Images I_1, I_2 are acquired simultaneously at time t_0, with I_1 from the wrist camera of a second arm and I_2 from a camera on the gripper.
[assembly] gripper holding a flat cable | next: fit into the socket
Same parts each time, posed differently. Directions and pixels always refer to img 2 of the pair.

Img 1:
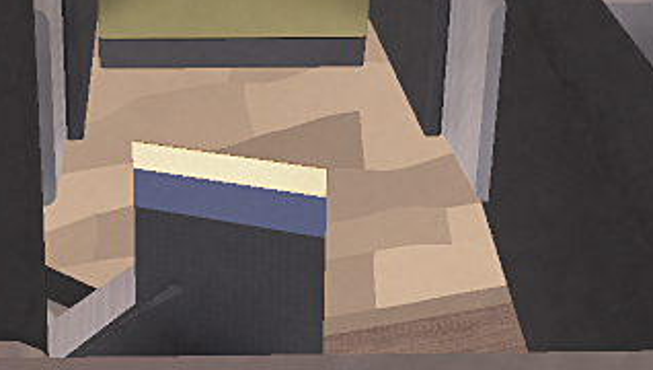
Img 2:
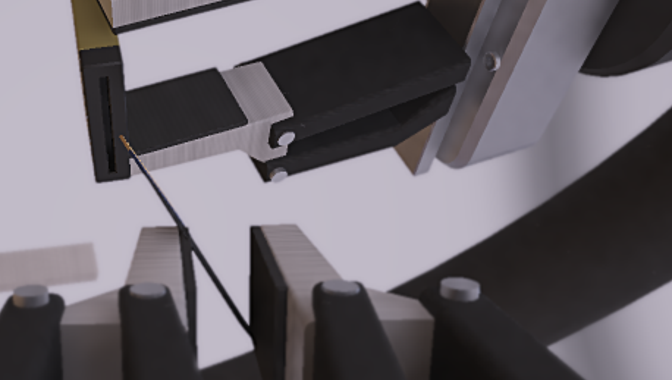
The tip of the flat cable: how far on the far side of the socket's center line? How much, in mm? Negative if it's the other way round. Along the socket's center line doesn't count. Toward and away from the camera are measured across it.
0.0
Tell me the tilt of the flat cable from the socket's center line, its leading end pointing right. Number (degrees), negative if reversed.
-17
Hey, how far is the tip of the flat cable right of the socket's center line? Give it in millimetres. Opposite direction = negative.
6.1
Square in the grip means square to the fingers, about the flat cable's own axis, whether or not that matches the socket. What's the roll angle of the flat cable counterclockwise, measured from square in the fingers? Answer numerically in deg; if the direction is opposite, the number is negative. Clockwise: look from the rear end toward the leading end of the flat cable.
21
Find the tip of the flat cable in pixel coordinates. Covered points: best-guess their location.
x=146, y=171
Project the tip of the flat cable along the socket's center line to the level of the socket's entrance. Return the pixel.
x=136, y=123

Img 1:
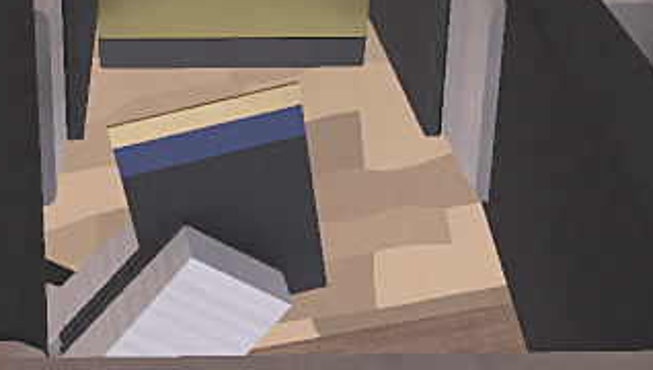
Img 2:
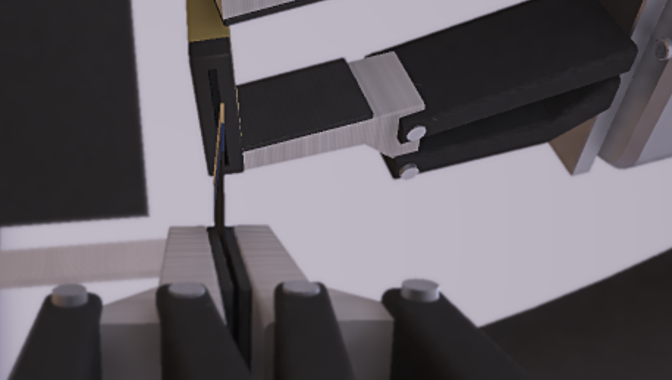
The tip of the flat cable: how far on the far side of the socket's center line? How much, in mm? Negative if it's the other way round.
-3.6
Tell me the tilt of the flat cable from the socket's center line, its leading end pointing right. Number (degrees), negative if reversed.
3
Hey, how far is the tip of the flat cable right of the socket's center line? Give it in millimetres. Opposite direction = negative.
-0.5
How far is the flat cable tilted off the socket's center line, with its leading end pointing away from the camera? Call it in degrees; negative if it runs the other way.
-10
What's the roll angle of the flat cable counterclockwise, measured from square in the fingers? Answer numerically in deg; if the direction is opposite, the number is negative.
0
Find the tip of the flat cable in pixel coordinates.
x=217, y=144
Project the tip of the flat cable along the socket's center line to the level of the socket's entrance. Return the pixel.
x=215, y=110

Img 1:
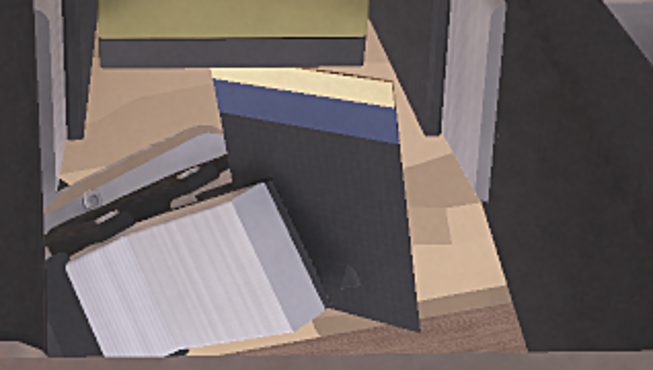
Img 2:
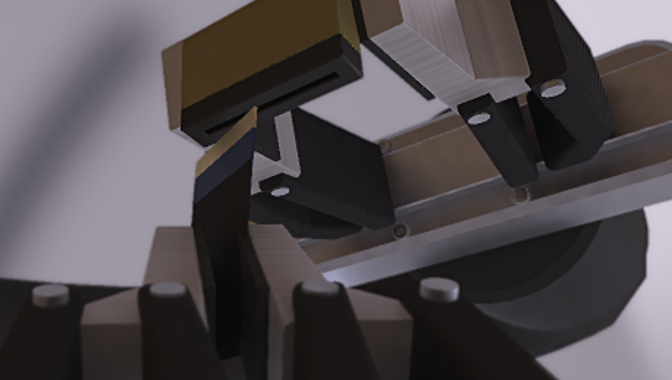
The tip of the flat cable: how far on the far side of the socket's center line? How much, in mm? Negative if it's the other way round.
4.7
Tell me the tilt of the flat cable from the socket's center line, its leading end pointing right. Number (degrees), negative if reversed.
5
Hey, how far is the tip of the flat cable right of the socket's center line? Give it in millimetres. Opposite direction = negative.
-8.3
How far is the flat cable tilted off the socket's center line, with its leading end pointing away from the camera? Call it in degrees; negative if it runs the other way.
-10
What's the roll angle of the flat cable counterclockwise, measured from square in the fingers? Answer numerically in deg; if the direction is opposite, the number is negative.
-19
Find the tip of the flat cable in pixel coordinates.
x=224, y=136
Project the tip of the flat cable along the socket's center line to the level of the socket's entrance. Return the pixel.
x=223, y=123

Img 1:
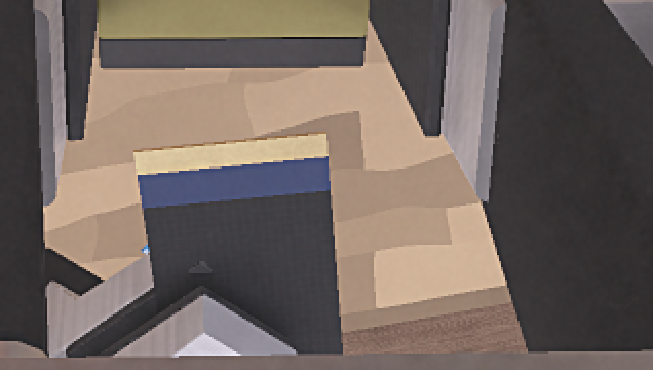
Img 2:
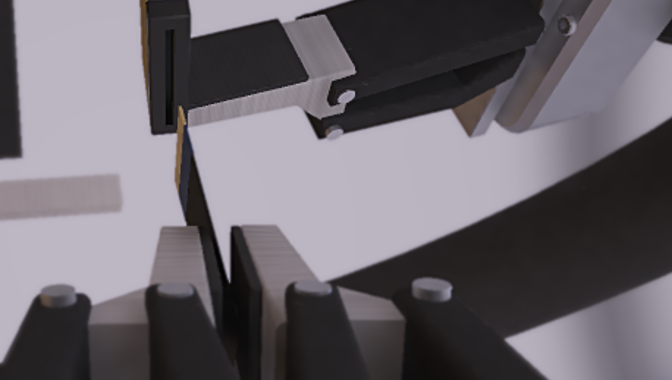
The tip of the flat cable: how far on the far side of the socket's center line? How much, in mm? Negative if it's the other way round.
0.3
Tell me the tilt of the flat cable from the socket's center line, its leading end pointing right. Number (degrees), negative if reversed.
-6
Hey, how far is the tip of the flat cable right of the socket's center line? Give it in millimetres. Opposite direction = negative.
-0.2
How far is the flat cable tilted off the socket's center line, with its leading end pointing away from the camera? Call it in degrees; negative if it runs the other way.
-7
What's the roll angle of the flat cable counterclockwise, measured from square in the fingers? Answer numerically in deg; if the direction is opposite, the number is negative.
-1
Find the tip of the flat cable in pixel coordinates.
x=177, y=146
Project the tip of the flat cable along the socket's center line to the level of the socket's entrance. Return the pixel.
x=168, y=83

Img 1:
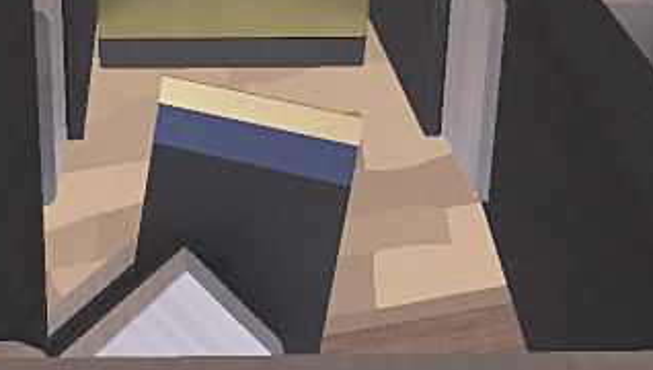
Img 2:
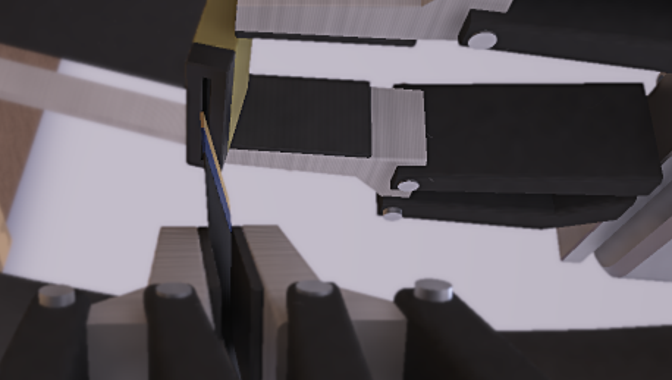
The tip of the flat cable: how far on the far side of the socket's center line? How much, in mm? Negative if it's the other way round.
3.8
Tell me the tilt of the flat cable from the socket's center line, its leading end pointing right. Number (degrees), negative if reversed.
-16
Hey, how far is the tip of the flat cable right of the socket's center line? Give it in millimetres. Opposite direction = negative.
4.3
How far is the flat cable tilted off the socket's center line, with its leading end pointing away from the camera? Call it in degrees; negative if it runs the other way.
12
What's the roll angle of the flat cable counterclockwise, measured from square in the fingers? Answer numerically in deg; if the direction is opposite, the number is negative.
14
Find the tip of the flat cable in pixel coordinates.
x=215, y=159
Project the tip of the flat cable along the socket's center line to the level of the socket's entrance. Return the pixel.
x=222, y=139
